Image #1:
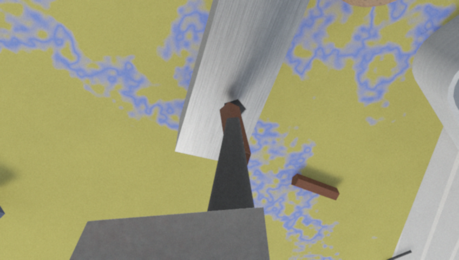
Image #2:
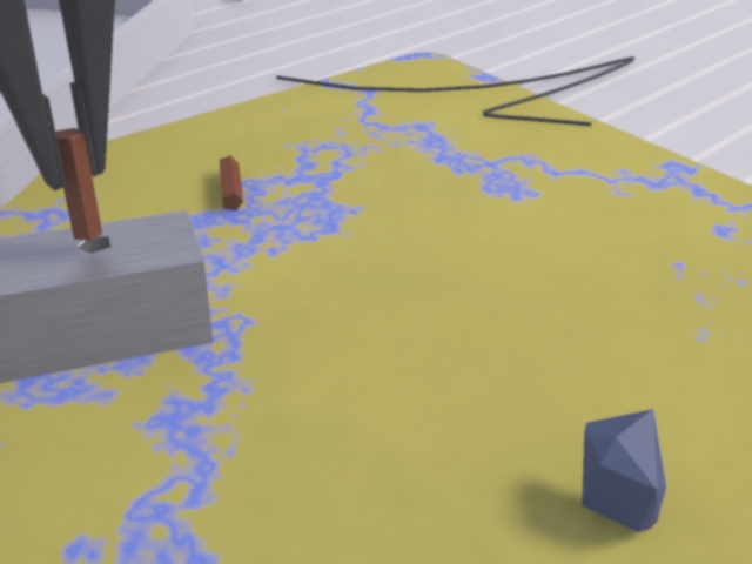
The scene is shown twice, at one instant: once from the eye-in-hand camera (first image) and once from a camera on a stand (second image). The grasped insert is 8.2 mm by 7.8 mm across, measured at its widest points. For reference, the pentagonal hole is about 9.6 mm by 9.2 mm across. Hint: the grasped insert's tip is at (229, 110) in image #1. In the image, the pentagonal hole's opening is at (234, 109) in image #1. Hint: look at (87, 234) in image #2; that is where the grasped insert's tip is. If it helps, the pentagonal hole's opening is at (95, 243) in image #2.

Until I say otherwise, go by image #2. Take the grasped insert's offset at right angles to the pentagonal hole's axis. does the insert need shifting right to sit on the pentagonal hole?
yes
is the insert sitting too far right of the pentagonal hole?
no
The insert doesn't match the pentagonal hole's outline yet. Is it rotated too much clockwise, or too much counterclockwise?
It's rotated too much counterclockwise.
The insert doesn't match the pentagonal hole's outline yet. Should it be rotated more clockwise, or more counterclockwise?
It should be rotated more clockwise.
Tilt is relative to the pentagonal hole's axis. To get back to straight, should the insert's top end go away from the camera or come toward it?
Toward
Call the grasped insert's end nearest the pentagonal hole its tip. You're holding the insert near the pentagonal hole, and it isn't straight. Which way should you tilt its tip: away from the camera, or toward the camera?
away
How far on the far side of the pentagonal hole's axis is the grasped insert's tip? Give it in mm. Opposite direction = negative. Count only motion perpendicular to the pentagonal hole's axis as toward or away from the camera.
-2.9
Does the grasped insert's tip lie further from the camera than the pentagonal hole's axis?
no
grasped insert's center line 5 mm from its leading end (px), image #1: (230, 117)
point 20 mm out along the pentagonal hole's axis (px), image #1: (237, 136)
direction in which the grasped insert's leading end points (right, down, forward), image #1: [-0.11, -0.56, 0.82]
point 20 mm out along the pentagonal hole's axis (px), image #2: (83, 183)
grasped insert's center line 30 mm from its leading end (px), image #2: (68, 137)
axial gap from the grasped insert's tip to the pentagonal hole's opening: 5.1 mm
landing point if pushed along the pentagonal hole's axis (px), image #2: (90, 249)
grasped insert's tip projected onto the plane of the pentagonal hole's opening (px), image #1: (228, 104)
